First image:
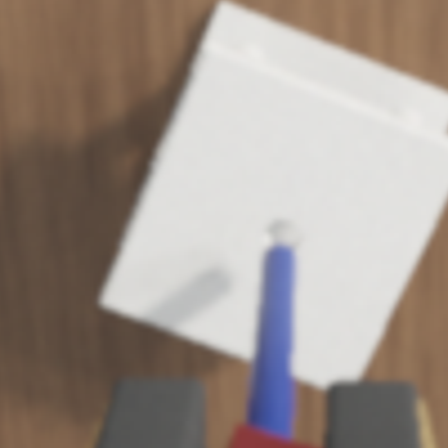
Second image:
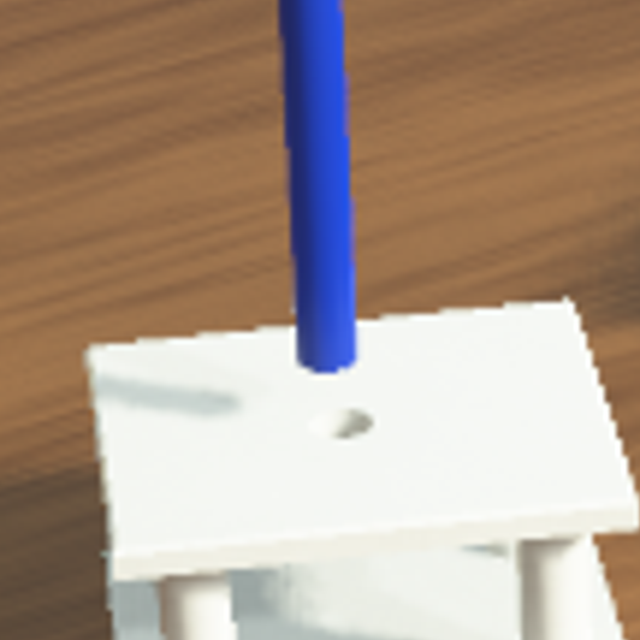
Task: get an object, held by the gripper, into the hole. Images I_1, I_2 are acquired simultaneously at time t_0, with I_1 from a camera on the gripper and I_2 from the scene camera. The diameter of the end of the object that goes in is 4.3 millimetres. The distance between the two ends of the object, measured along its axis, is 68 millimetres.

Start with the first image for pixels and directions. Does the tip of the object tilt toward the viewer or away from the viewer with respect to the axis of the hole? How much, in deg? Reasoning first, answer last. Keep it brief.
If it were straight, the object would be seen about 26° from end-on
It's seen about 25° from end-on
Its tail end leans 26 - 25 = 1° toward the viewer, so its tip points away from the viewer
Answer: 1° away

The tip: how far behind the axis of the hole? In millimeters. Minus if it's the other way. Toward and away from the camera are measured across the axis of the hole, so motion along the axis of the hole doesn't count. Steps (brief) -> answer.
The first image: tip at [279, 259], hole at [283, 236]
The second image: tip at [327, 359], hole at [342, 423]
Let g be the gap along the axis, d the offset away from the first image's camera, and s the offset to the right in the first image
s ≈ -0.2 mm
In the first image it looks 2.8 mm out along the axis: 0.42 g + 0.91 d = 2.8
In the second image it looks 4.6 mm out along the axis: 0.9 g - 0.16 d - 0.41 s = 4.6
Solving: g = 5.1 mm, d = 0.7 mm
Answer: 0.7

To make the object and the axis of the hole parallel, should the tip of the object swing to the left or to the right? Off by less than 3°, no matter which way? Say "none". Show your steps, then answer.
Tip at [279, 259]
30 mm back along its center line: [270, 393]
If it were straight, that would be at [264, 395]
The difference has a component of 5.5 px to the right
At about 10.48 px/mm, that's 5.5 / 10.48 = 0.5 mm
Its tail end leans asin(0.5 / 30) = 1° that way, so its tip points to the left
Answer: none

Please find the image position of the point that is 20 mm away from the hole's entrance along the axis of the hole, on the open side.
[274, 315]

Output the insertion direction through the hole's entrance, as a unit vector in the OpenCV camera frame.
[-0.01, -0.31, 0.95]

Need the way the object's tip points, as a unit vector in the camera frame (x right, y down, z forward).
[-0.03, -0.31, 0.95]

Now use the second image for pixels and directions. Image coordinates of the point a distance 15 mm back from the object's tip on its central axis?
[318, 163]

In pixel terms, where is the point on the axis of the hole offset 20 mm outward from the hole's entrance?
[324, 162]

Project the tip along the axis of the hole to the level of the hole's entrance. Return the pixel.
[332, 425]

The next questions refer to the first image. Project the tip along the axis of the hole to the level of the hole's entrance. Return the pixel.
[281, 241]
